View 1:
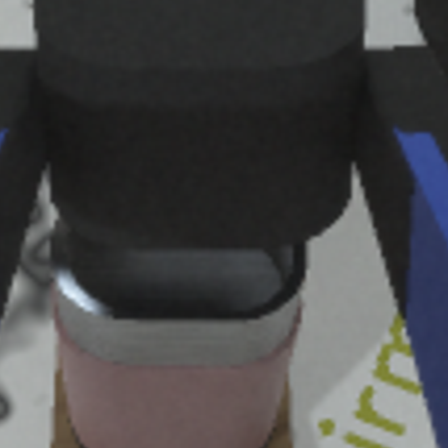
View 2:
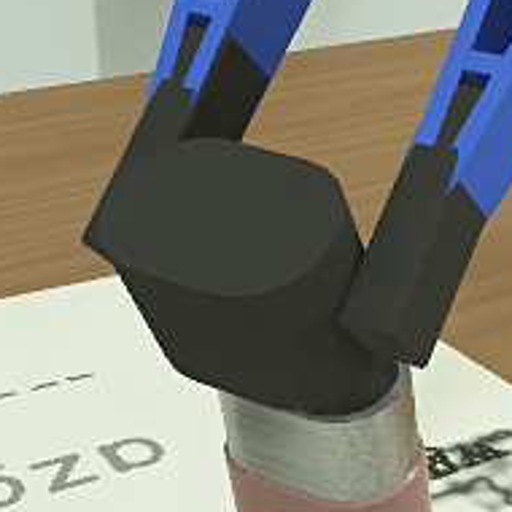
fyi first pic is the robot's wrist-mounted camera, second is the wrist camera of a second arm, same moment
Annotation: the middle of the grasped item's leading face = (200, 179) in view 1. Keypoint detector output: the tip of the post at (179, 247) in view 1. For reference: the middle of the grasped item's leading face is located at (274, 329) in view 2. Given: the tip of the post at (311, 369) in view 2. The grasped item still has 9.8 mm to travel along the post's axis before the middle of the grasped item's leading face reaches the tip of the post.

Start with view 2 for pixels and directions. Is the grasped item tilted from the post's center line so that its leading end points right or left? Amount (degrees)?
right, 9.8°
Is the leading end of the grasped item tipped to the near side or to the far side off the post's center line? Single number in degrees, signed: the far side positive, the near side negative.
15.1
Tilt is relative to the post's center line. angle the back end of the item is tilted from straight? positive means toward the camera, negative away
+15.1°
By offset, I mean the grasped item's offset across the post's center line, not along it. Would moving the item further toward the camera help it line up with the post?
No
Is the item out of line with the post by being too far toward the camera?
Yes
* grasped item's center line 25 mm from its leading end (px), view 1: (199, 11)
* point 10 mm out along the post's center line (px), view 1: (181, 210)
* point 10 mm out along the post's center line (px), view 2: (303, 316)
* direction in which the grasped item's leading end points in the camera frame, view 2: [0.18, 0.67, 0.72]
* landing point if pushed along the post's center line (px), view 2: (283, 381)
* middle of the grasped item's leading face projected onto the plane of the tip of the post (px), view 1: (197, 217)
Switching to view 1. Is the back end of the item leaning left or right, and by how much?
Left, 2.8°
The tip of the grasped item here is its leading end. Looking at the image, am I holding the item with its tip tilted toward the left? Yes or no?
No
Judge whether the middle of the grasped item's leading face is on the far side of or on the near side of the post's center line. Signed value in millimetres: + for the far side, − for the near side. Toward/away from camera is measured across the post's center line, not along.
4.4
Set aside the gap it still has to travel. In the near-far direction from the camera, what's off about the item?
It's too far from the camera.
